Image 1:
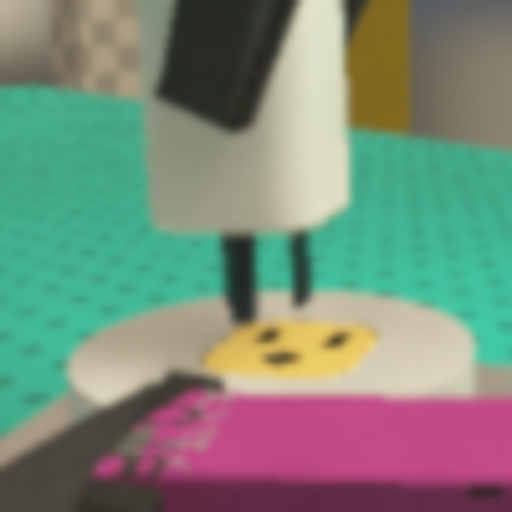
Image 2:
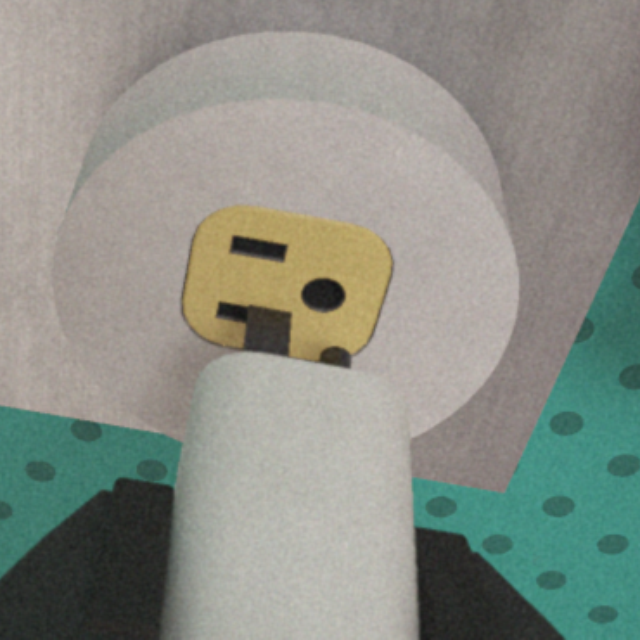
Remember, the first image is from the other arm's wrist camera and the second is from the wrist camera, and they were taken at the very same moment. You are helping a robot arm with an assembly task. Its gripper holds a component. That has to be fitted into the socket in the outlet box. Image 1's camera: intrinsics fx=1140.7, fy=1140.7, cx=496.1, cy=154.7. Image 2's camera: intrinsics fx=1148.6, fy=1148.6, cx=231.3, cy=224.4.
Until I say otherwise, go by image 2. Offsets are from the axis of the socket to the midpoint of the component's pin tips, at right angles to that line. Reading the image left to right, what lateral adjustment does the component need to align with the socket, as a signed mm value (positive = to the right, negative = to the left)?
-2.2 mm
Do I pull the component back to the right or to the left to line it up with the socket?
left
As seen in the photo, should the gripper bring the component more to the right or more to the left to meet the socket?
It should bring it more to the left.
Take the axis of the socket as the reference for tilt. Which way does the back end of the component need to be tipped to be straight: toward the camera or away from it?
The back end needs to be tipped toward the camera.
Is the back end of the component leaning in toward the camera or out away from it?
away
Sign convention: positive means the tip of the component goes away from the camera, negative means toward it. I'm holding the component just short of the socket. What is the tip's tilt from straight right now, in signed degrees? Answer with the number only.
-1.5
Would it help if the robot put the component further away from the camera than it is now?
No
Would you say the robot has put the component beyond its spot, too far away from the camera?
Yes
